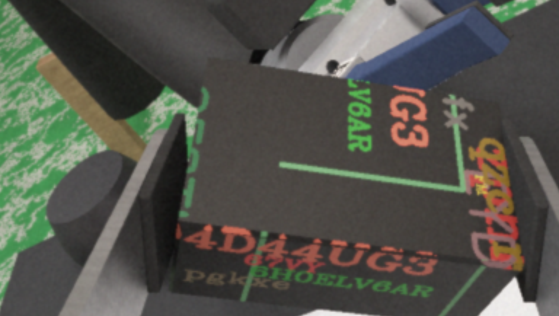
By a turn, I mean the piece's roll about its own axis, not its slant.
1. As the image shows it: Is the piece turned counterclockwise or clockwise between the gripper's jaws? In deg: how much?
12.2 degrees clockwise
